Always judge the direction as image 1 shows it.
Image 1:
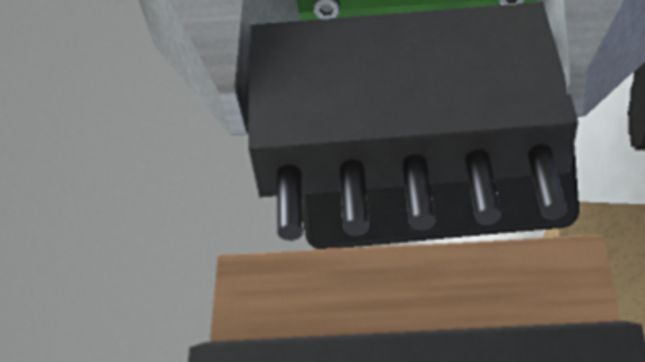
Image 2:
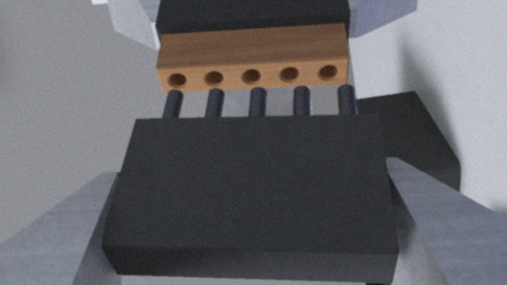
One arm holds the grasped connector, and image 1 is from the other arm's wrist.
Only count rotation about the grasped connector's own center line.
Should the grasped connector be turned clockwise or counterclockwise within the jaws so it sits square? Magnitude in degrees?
Counterclockwise, 4°
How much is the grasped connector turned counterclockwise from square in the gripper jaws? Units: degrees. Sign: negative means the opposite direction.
-4
